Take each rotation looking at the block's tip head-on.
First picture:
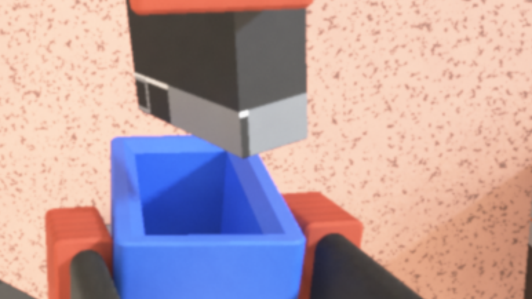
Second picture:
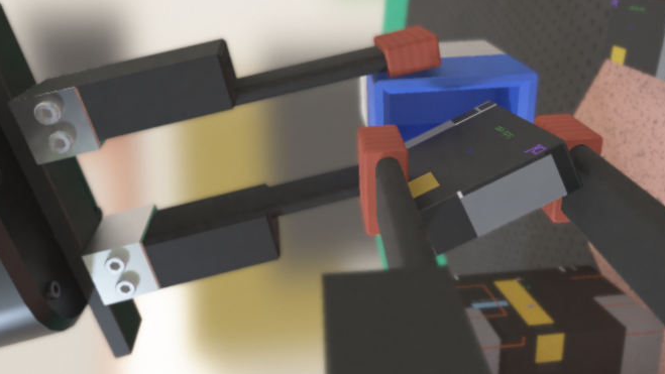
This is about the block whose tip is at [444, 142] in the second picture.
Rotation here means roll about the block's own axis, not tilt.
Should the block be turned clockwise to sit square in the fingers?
No
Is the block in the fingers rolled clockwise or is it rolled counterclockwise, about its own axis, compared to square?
Clockwise
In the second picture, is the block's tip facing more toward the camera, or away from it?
Away
